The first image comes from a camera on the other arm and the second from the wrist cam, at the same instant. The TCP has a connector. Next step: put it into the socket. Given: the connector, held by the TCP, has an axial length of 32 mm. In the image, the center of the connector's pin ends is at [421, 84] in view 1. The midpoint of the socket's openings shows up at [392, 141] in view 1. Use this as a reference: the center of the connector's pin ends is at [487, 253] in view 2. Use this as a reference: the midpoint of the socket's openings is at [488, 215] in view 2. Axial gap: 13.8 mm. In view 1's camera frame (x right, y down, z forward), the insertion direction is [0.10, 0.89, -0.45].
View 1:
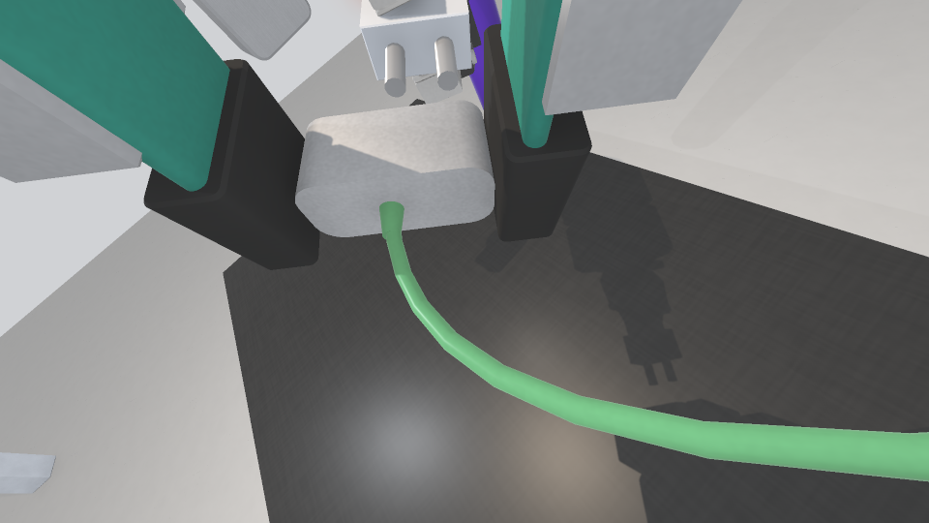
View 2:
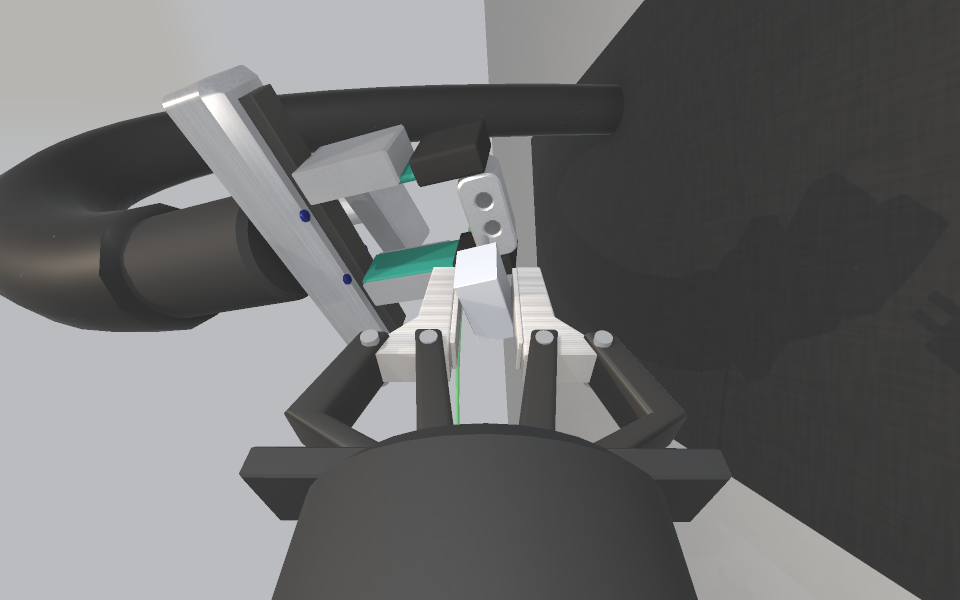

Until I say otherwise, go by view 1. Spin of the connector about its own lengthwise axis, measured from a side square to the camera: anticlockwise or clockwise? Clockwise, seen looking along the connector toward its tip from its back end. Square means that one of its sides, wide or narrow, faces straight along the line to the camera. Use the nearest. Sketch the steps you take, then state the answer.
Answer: Across its tip, its midline runs from [385, 89] to [457, 79]
Square to the camera, that would run from [384, 84] to [458, 84]
So it's rolled about 8° clockwise
Answer: clockwise
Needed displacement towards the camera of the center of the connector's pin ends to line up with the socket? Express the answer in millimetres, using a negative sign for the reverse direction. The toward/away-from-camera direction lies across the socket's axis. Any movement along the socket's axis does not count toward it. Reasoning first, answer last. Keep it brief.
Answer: View 1: tip at [421, 84], socket at [392, 141]
View 2: tip at [487, 253], socket at [488, 215]
Let g be the gap along the axis, d the offset away from view 1's camera, and s the offset to the right in view 1
s ≈ 6.7 mm
In view 1 it looks 12.6 mm out along the axis: 0.68 g - 0.73 d + 0.05 s = 12.6
In view 2 it looks -0.4 mm across the axis (right is positive): 0.89 d + 0.46 s = -0.4
Solving: g = 13.8 mm, d = -3.9 mm
Answer: -3.9
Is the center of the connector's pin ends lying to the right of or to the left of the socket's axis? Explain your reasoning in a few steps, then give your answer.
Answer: Tip at [421, 84], socket at [392, 141]
Gap along the axis ≈ 13.8 mm
Pushed straight in, it lands at [424, 127]
Its miss has a component of 32.4 px to the right
Scale that way ≈ 4.83 px/mm
Offset = 32.4 / 4.83 = 6.7 mm
Answer: right
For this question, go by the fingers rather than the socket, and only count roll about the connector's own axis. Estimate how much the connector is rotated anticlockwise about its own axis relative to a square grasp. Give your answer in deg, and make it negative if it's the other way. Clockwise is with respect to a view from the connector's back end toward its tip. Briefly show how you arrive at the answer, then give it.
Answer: Across its tip, its midline runs from [385, 89] to [457, 79]
Square in the fingers, that would run from [389, 98] to [455, 70]
So it's rolled about 16° anticlockwise
Answer: 16
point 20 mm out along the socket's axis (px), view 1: [392, 81]
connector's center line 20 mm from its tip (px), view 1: [418, 33]
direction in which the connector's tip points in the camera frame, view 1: [0.10, 0.89, -0.45]
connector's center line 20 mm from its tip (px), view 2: [487, 288]
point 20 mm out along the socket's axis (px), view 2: [488, 245]
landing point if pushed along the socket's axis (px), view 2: [487, 233]
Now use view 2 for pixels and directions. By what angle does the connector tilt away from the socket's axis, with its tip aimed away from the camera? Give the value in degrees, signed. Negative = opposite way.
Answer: 0
